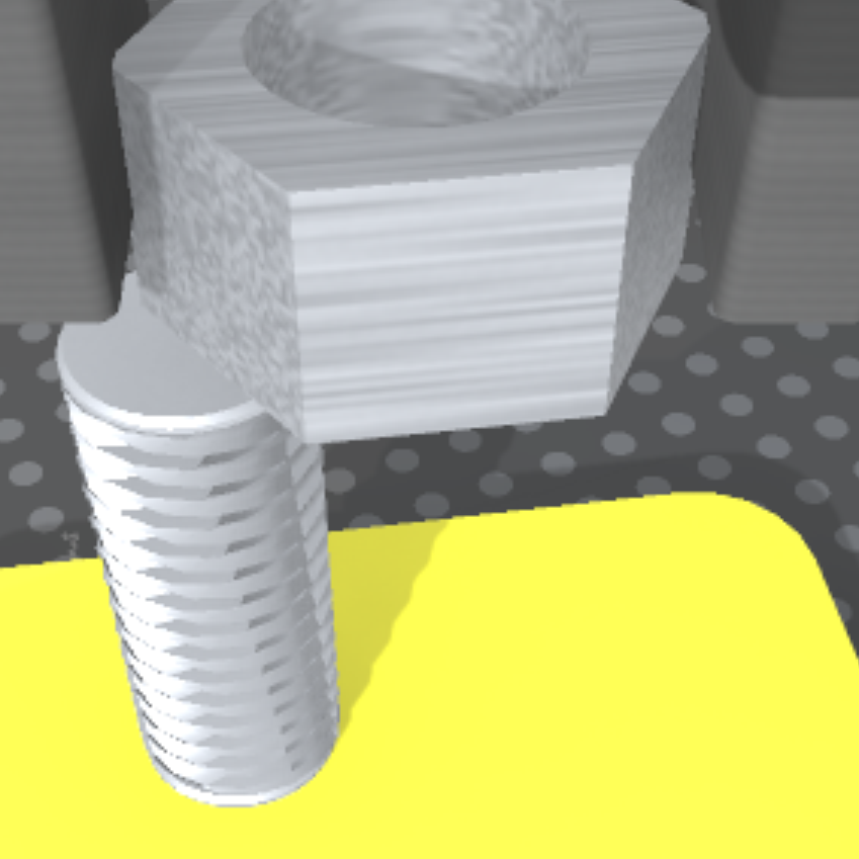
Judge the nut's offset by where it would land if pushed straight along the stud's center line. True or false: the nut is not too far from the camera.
True
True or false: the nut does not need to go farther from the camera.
False
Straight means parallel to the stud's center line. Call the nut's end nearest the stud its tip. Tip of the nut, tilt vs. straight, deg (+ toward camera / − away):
4°
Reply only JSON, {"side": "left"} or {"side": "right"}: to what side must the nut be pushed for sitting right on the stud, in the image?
{"side": "left"}
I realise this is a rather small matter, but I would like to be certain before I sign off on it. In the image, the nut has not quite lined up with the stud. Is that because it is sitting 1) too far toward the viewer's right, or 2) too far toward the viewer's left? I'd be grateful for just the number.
1
